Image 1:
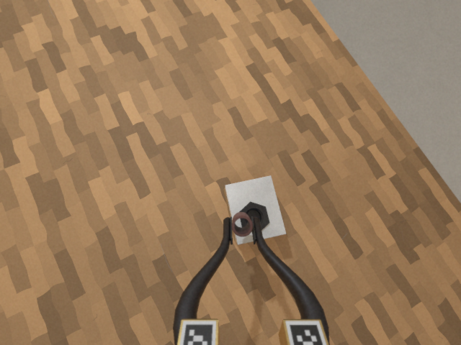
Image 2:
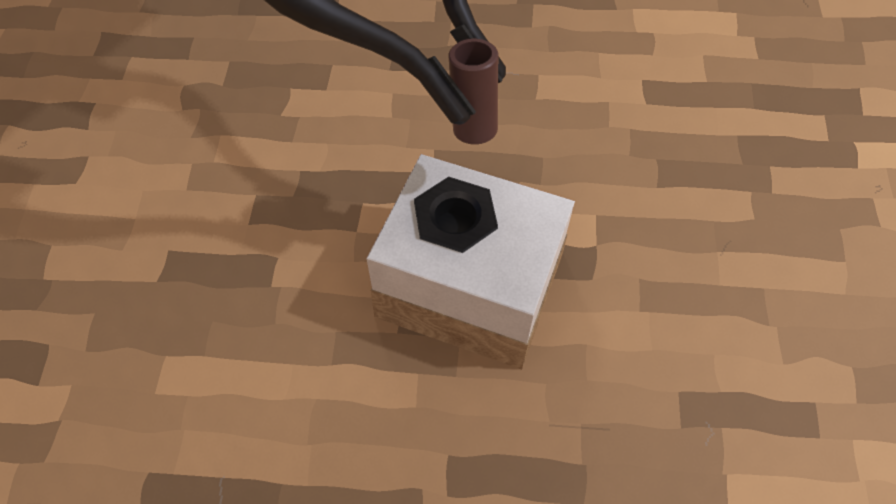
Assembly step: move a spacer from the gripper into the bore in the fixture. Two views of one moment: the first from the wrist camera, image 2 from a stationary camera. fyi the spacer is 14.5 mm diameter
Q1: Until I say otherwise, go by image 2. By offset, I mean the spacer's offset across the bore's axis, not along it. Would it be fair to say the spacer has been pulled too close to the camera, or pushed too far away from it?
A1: pushed

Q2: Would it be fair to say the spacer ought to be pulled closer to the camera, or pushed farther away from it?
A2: pulled

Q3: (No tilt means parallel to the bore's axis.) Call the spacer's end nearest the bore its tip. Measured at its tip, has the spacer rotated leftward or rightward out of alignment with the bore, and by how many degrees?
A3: Rightward, 3°

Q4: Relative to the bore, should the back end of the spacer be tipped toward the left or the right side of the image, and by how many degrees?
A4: Toward the right side, 3 degrees

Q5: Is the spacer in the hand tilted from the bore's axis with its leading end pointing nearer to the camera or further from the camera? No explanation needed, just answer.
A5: Nearer
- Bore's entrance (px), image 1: (254, 217)
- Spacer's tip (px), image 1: (241, 220)
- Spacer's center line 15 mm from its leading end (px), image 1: (241, 223)
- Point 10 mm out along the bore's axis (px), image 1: (255, 217)
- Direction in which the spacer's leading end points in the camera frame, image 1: [0.05, 0.11, 0.99]
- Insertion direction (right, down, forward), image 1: [0.00, 0.20, 0.98]
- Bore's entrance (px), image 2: (455, 212)
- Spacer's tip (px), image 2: (475, 128)
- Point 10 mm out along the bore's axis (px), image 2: (455, 195)
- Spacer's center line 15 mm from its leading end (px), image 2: (474, 92)
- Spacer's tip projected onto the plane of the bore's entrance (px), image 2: (472, 180)
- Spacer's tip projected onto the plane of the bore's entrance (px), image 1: (239, 219)

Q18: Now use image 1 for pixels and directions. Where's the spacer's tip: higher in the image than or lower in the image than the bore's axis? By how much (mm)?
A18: 2.2 mm lower

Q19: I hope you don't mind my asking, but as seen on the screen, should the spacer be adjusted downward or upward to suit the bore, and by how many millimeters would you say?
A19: Upward, 2.2 mm

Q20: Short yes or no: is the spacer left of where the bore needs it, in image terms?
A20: Yes

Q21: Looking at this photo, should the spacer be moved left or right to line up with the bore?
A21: It should be moved right.
